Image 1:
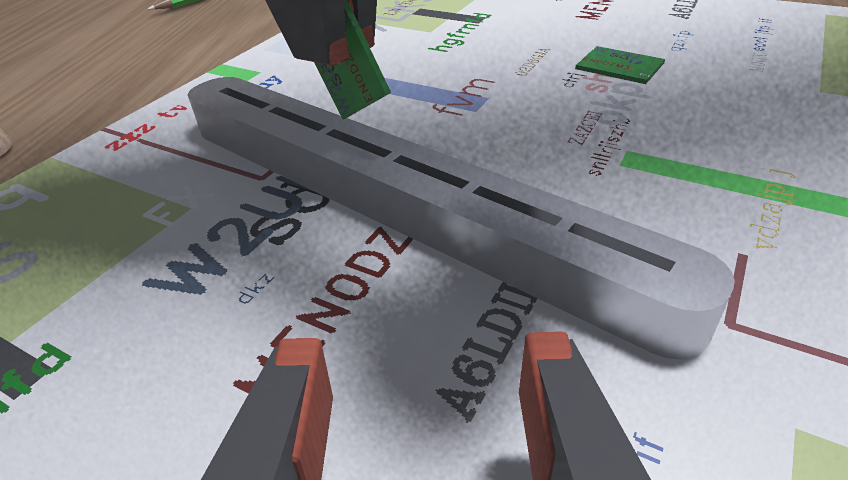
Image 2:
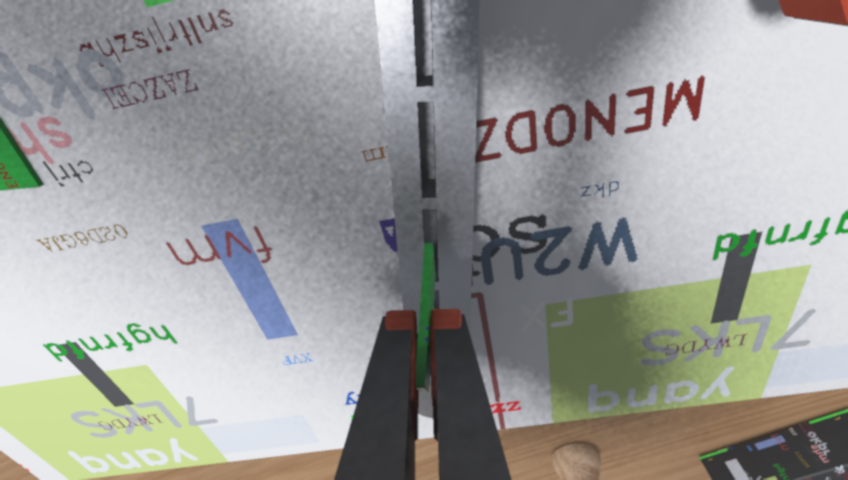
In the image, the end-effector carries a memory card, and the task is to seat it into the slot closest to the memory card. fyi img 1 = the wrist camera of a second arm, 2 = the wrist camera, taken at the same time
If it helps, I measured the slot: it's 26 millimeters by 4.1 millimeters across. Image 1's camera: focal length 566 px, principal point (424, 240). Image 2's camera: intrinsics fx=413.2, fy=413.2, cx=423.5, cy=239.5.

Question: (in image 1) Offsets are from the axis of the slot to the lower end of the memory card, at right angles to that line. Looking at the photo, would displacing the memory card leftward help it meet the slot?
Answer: Yes

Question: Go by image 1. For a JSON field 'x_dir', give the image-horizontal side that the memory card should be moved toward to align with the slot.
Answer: left

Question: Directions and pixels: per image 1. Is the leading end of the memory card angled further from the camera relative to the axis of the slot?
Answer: No

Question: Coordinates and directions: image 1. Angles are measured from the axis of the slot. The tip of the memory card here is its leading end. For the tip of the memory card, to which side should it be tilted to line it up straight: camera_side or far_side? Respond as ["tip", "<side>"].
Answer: ["tip", "far_side"]

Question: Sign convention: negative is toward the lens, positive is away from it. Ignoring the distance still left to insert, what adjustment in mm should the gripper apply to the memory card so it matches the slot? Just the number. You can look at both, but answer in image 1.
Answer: 3.9

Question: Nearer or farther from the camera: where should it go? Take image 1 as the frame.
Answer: farther

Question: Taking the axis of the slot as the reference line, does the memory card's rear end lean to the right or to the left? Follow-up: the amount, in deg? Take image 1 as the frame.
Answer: Left, 18.9°
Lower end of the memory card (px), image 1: (365, 107)
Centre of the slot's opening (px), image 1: (357, 142)
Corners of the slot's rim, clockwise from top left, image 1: (325, 134), (334, 128), (392, 151), (383, 157)
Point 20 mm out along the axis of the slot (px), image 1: (349, 84)
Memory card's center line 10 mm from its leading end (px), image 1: (350, 75)
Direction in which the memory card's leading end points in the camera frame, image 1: [0.43, 0.88, 0.20]
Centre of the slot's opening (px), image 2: (431, 247)
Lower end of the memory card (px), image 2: (430, 260)
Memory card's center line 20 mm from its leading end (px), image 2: (425, 338)
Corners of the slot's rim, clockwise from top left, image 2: (422, 209), (436, 208), (438, 281), (425, 282)
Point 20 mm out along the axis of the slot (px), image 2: (432, 291)
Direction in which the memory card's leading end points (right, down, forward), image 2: [0.06, -0.92, 0.38]
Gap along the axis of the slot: 14.1 mm
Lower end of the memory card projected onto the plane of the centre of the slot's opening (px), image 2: (429, 231)
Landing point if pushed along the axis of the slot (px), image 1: (371, 147)
